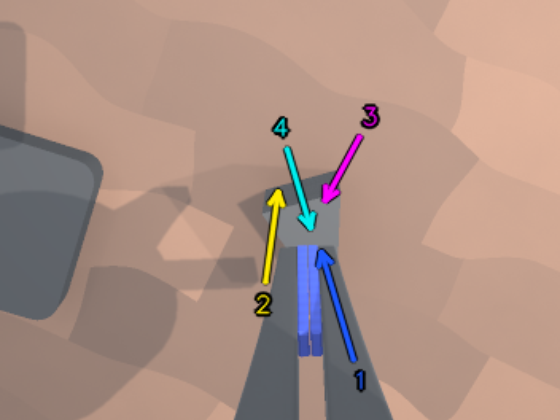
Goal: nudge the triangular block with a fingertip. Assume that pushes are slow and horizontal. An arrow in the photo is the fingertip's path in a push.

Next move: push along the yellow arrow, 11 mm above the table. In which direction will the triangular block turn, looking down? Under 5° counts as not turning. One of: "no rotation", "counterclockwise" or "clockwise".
clockwise
